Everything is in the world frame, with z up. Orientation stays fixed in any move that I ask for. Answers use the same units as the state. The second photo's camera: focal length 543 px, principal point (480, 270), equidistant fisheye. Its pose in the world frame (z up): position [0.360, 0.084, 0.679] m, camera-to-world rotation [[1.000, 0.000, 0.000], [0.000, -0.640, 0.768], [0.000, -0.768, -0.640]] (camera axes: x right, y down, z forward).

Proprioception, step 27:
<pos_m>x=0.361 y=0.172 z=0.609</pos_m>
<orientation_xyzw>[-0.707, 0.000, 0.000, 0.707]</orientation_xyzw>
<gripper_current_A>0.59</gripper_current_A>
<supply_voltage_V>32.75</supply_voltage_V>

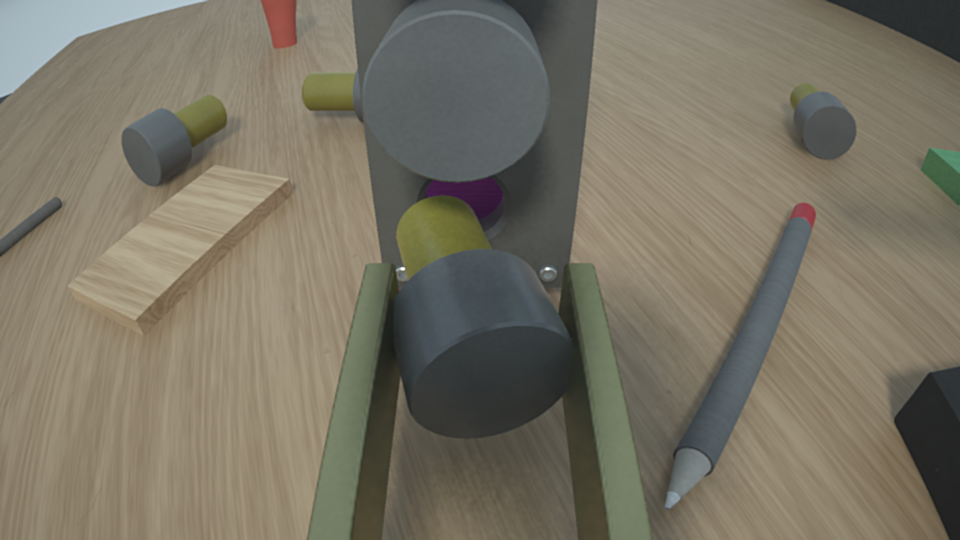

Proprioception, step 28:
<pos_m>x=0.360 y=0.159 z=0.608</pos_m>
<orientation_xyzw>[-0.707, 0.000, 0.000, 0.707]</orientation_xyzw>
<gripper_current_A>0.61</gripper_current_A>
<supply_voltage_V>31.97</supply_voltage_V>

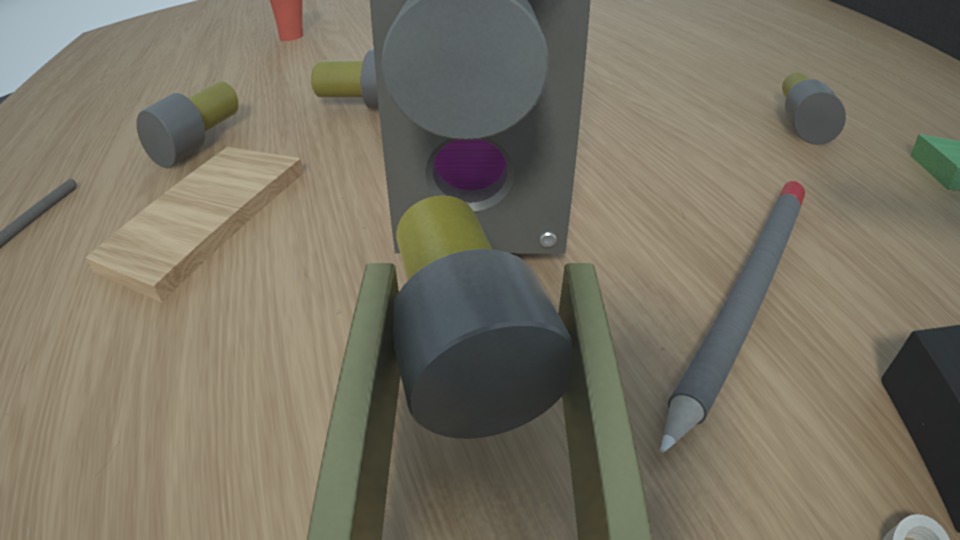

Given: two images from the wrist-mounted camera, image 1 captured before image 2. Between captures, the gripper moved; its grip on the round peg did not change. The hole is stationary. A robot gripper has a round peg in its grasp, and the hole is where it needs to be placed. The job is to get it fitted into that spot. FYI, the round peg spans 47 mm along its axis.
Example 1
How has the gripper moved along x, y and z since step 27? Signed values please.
x=-0.001 y=-0.013 z=-0.001
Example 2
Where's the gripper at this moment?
x=0.360 y=0.159 z=0.608
